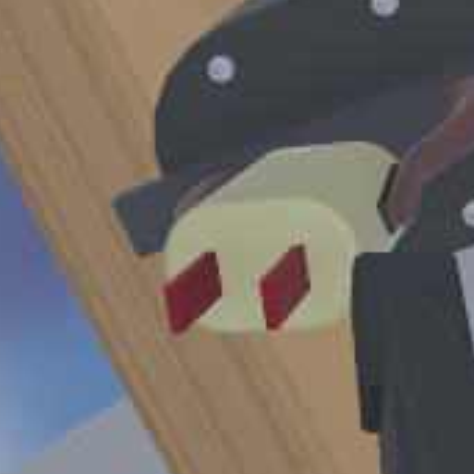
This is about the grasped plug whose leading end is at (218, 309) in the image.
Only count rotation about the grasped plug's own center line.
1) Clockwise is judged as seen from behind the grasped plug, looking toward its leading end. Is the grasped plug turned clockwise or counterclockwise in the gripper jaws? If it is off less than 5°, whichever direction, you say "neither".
counterclockwise

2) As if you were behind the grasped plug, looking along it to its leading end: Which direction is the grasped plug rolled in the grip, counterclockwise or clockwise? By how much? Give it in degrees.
14° counterclockwise
